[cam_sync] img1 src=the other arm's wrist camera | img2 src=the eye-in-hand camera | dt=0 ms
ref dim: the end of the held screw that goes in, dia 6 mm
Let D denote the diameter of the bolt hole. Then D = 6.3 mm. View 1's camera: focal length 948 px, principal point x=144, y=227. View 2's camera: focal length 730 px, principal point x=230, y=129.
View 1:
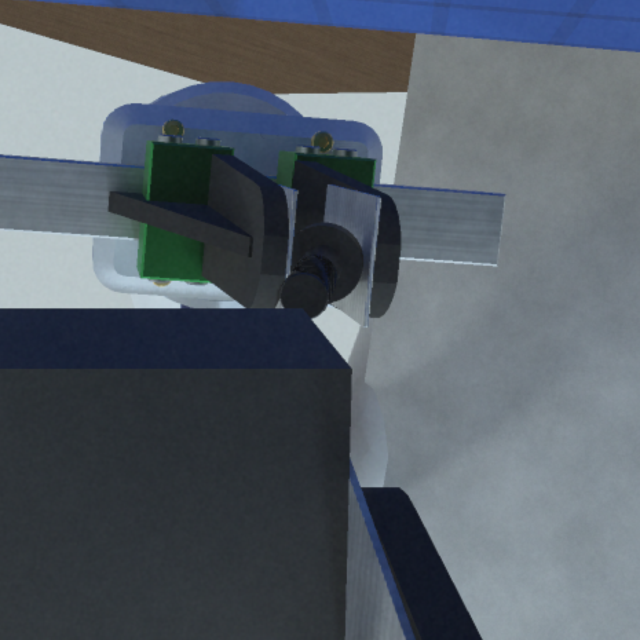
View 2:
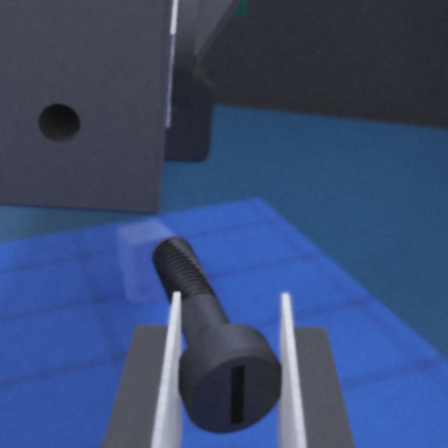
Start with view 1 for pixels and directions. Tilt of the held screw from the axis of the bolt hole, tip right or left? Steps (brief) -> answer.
Tip at x=303, y=296
20 mm back along its center line: x=319, y=270
If it were straight, that would be at x=279, y=269
The difference has a component of 36.5 px right
At about 7.17 px/mm, that's 36.5 / 7.17 = 5.1 mm
Its rear end leans asin(5.1 / 20) = 15° that way, so its tip points left
Answer: Left
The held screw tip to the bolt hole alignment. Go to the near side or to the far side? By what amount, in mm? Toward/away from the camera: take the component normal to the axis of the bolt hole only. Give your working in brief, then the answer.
Tip at x=303, y=296, bolt hole at x=152, y=443
Gap along the axis ≈ 13.4 mm
Pushed straight in, it lands at x=324, y=320
Its miss has a component of 60.8 px to the near side
Scale that way ≈ 9.15 px/mm
Offset = 60.8 / 9.15 = 6.6 mm
Answer: Far side, 6.6 mm
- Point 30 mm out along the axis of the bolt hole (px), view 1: x=151, y=369
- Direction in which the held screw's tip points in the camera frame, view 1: [-0.27, 0.12, -0.96]
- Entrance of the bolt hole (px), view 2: x=59, y=123
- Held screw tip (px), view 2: x=171, y=253
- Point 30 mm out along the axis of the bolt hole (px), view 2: x=13, y=216
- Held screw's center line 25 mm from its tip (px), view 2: x=224, y=368
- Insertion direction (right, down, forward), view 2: [-0.05, -0.36, 0.93]
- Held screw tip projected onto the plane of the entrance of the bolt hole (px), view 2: x=173, y=210
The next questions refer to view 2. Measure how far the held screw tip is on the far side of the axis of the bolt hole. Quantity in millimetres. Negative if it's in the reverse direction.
10.0
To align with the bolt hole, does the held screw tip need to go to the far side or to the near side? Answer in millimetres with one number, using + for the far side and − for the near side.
-10.0
